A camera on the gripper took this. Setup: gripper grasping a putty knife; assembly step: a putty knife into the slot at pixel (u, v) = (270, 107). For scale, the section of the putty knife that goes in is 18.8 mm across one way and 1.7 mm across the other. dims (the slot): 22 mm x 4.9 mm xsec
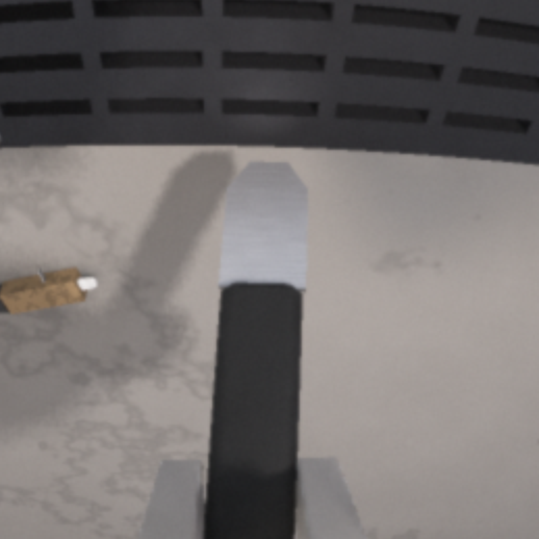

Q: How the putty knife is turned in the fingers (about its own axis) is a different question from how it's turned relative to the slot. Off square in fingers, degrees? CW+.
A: -3°

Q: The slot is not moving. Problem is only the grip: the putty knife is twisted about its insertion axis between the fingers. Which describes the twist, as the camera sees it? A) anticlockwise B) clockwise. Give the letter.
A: A

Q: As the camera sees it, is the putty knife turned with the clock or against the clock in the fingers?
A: against

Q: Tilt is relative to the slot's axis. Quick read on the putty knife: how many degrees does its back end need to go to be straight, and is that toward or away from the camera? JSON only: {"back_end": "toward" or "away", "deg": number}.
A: {"back_end": "toward", "deg": 5}

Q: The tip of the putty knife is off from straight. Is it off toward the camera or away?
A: toward

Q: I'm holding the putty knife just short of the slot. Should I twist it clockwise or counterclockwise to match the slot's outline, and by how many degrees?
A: Clockwise, 5 degrees.

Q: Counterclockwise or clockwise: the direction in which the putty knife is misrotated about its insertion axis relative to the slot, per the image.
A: counterclockwise

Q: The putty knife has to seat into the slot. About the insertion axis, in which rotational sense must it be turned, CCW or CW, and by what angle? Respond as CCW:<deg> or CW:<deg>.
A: CW:5

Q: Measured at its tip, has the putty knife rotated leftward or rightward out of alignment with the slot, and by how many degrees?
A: Rightward, 3°

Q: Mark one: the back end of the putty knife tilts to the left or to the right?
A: left

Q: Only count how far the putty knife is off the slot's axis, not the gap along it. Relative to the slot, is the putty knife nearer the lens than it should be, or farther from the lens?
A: Farther

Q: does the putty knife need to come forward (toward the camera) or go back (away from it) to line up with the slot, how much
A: forward, 13 mm

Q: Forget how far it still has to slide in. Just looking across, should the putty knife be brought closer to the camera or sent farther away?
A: closer
